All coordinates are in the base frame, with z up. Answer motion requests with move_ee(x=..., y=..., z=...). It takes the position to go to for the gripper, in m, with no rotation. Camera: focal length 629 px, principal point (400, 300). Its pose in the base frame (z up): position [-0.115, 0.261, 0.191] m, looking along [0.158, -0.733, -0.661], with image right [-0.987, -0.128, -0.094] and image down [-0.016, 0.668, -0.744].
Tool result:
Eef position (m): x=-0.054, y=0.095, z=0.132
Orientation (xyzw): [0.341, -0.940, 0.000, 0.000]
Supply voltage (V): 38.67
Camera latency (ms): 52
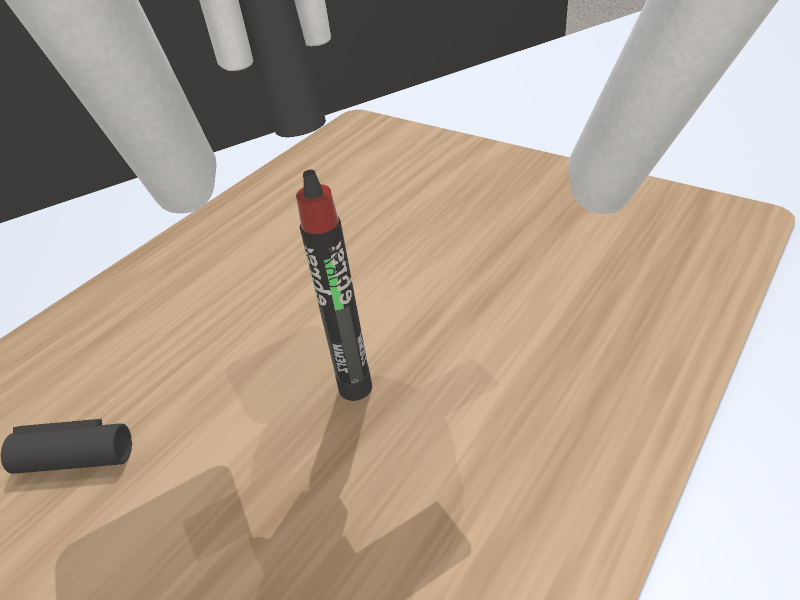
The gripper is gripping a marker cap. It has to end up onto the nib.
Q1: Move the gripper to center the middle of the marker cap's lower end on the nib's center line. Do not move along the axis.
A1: move_ee(x=-0.055, y=0.099, z=0.132)
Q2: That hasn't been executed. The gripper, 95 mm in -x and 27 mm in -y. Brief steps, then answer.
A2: Now at x=-0.054, y=0.095, z=0.132
Move by x=-0.095, y=-0.027, z=0.000
x: -0.054 - 0.095 = -0.149
y: 0.095 - 0.027 = 0.068
z: 0.132 + 0.000 = 0.132
So: move_ee(x=-0.149, y=0.068, z=0.132)
